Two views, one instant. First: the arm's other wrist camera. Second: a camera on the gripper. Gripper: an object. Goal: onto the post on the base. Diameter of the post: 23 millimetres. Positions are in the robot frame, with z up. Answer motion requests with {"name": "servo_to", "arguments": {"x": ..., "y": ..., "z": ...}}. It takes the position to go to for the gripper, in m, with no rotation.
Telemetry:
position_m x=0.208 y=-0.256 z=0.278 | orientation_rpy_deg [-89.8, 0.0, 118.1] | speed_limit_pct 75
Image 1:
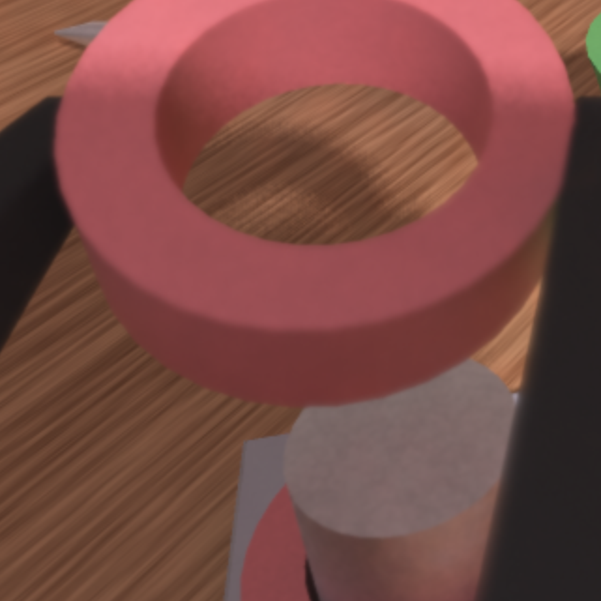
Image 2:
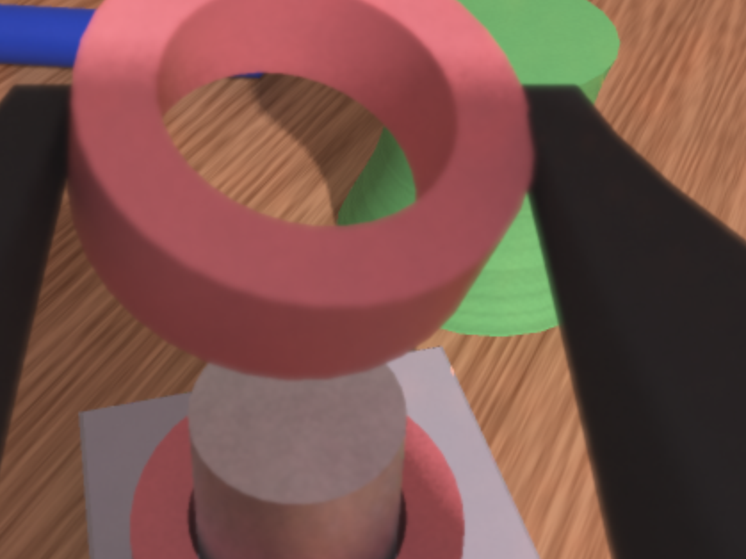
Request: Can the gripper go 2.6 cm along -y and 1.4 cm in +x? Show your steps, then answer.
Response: Now at x=0.208 y=-0.256 z=0.278
Move by x=0.014 y=-0.026 z=0.000
x: 0.208 + 0.014 = 0.222
y: -0.256 - 0.026 = -0.282
z: 0.278 + 0.000 = 0.278
Answer: {"name": "servo_to", "arguments": {"x": 0.222, "y": -0.282, "z": 0.278}}
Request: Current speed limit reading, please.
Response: 75%
